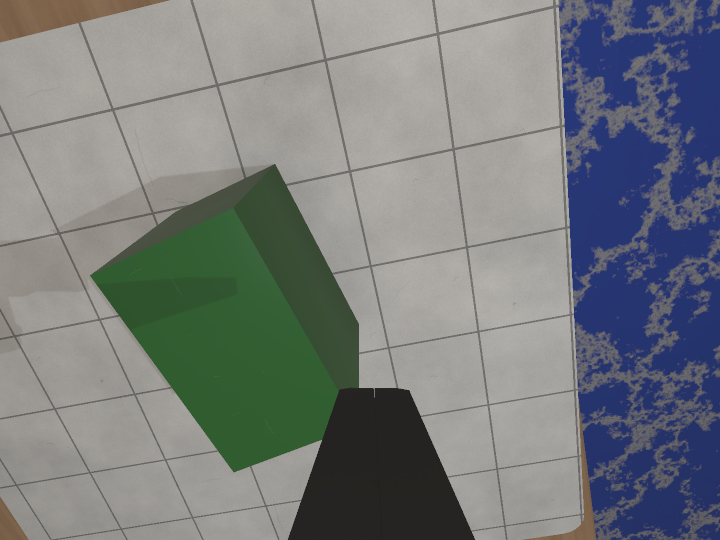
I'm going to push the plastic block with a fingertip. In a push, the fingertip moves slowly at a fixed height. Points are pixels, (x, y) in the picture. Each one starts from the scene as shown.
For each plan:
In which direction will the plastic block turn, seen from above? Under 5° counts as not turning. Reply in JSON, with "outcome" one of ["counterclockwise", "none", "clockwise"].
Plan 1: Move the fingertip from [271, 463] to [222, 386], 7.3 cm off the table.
{"outcome": "clockwise"}
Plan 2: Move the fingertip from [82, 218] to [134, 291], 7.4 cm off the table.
{"outcome": "counterclockwise"}
